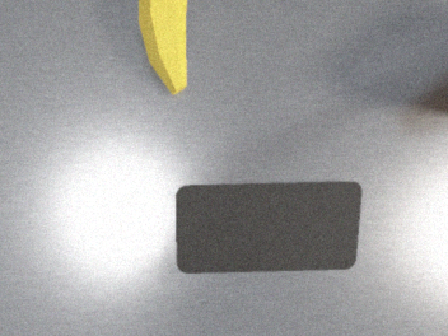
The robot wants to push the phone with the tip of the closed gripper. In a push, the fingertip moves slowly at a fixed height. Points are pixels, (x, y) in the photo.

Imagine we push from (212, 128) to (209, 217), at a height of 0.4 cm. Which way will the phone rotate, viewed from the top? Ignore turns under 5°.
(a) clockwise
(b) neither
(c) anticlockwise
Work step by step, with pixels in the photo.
In the photo, it goes mostly down.
The center of mass is at (266, 228).
The push's line passes left of the center of mass.
Pushing down, left of the center of mass, turns it counterclockwise.
Answer: c
